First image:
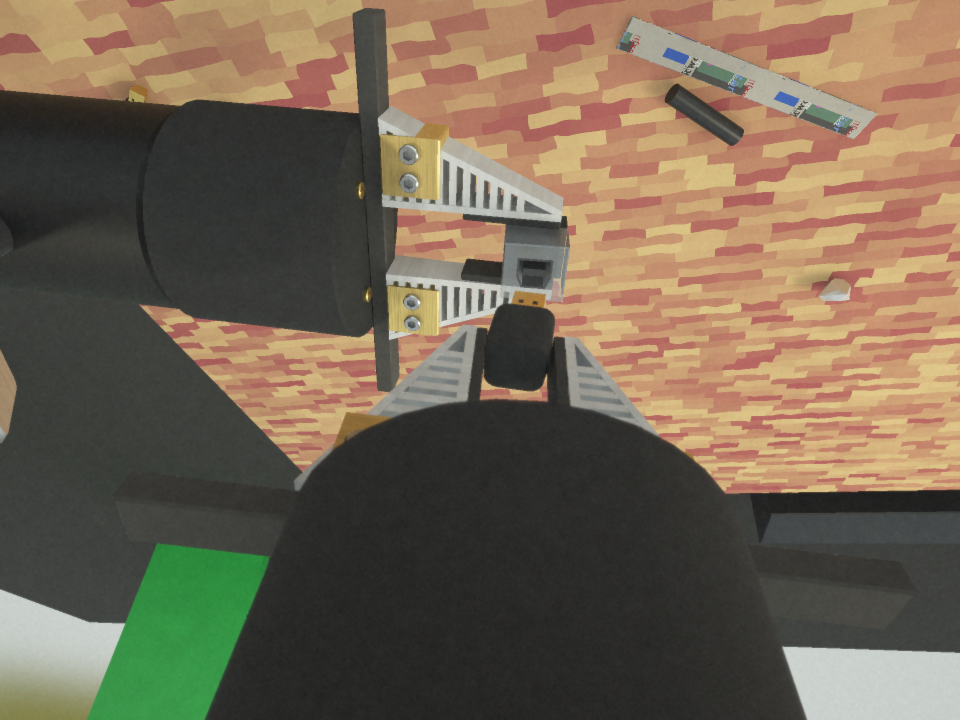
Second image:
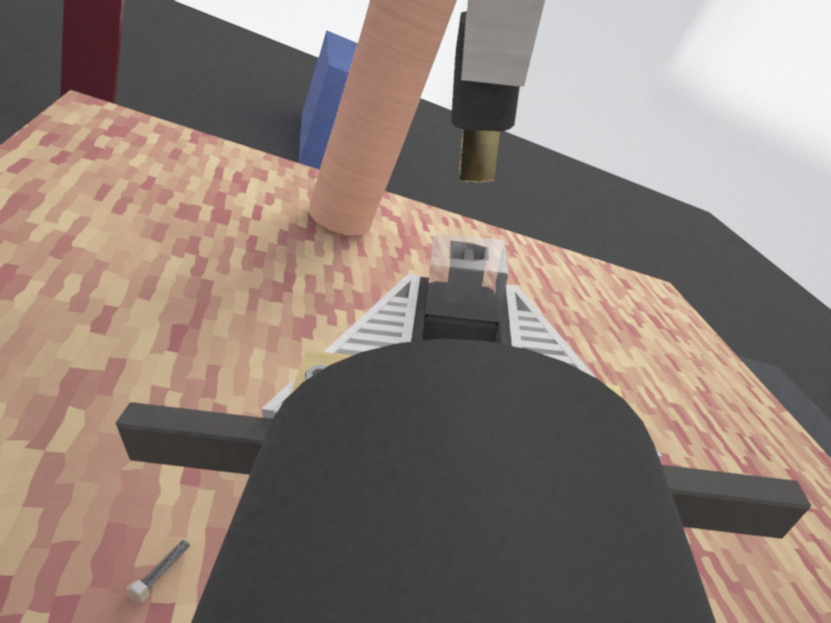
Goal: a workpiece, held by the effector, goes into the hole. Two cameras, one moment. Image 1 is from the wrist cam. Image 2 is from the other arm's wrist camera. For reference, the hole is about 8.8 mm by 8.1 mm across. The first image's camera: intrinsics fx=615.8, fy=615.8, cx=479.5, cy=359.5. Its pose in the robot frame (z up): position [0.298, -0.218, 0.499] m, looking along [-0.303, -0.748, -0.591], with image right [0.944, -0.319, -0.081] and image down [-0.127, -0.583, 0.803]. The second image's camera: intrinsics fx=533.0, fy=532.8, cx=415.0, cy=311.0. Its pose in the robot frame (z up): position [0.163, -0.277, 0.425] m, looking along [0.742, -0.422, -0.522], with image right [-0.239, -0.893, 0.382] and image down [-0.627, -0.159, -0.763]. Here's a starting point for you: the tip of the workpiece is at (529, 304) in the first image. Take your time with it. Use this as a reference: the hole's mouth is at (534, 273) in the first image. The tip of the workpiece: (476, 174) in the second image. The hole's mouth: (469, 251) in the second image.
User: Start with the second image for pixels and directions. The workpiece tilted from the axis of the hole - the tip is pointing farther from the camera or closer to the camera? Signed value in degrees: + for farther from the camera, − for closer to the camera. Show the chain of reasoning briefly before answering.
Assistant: Tip at (476, 174)
10 mm back along its center line: (481, 128)
If it were straight, that would be at (483, 127)
The difference has a component of 1.3 px closer to the camera
At about 1.17 px/mm, that's 1.3 / 1.17 = 1.1 mm
Its tail end leans asin(1.1 / 10) = 6° that way, so its tip points farther from the camera
=> 6
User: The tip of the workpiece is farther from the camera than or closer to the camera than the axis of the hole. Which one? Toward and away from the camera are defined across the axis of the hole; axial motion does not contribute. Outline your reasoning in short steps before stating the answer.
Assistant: The second image: tip at (476, 174), hole at (469, 251)
The first image: tip at (529, 304), hole at (534, 273)
Let g be the gap along the axis, d the offset away from the second image's camera, and s the offset to the right in the second image
s ≈ -1.0 mm
In the second image it looks 16.6 mm out along the axis: 0.9 g + 0.43 d = 16.6
In the first image it looks -1.2 mm across the axis (right is positive): 0.99 d - 0.17 s = -1.2
Solving: g = 19.1 mm, d = -1.4 mm
=> closer
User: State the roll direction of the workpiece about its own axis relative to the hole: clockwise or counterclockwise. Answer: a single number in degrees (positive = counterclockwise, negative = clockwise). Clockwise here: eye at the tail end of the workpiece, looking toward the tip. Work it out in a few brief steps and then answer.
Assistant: Across its tip, its midline runs from (459, 173) to (493, 175)
Matched to the hole, that would run from (459, 173) to (493, 175)
So it's rolled about 0°
=> 0
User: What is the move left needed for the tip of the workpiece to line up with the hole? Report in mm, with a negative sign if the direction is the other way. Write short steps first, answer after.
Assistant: Tip at (476, 174), hole at (469, 251)
Gap along the axis ≈ 19.0 mm
Pushed straight in, it lands at (464, 253)
Its miss has a component of 4.0 px left
Scale that way ≈ 4.25 px/mm
Offset = 4.0 / 4.25 = 0.9 mm
=> -0.9
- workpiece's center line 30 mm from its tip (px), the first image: (514, 367)
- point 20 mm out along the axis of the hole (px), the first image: (534, 310)
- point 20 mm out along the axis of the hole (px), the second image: (481, 168)
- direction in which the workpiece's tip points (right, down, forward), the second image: [-0.02, 0.78, 0.63]
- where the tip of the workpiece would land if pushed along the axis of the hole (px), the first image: (529, 270)
